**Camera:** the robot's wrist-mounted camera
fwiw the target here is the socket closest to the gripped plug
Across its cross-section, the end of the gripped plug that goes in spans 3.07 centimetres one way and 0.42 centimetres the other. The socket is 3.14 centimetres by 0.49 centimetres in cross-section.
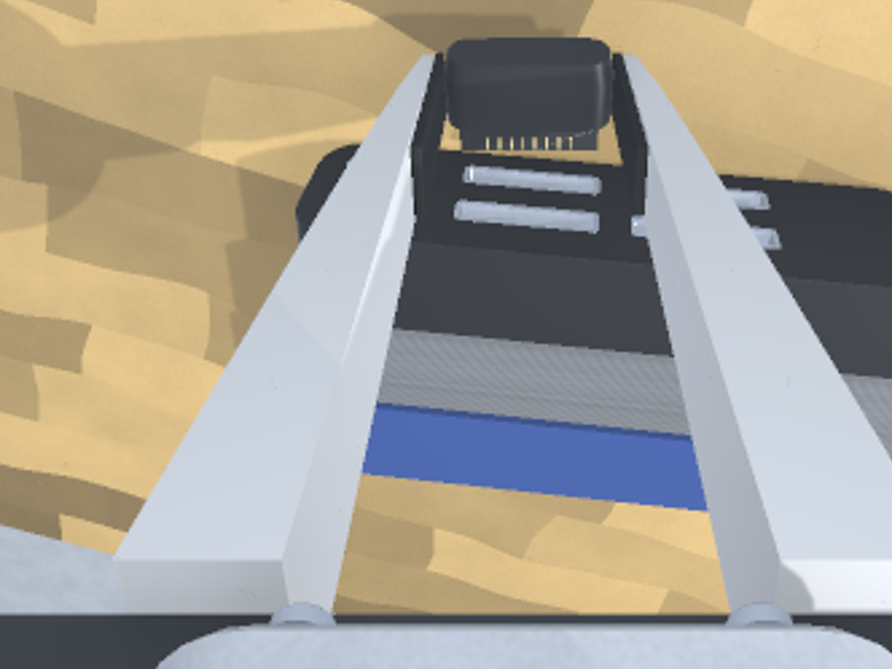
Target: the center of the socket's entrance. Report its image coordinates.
(526, 216)

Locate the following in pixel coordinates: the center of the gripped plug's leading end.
(529, 144)

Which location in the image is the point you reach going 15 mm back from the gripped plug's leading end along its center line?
(528, 93)

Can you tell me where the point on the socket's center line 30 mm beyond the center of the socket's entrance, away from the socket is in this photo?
(533, 104)

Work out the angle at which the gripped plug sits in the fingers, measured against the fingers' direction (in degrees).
75 degrees

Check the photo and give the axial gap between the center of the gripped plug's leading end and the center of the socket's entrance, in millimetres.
16.7 mm

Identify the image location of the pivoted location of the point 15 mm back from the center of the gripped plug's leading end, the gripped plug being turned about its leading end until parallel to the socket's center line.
(532, 86)

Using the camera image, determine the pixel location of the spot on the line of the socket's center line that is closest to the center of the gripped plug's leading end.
(530, 156)

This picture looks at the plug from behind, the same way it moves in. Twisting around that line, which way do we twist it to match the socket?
Clockwise.

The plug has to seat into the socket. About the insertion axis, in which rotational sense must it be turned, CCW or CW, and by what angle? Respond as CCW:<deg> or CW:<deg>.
CW:5

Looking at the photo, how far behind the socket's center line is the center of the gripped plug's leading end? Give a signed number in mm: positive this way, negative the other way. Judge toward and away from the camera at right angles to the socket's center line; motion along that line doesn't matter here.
4.7

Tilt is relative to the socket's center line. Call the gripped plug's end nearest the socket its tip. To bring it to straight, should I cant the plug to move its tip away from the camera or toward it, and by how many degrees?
Tip toward the camera, 9°

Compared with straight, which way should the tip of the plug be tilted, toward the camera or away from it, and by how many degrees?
Toward the camera, 9°

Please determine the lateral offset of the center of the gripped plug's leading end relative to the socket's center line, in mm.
4.7 mm

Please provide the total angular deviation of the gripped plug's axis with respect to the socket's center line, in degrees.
10 degrees
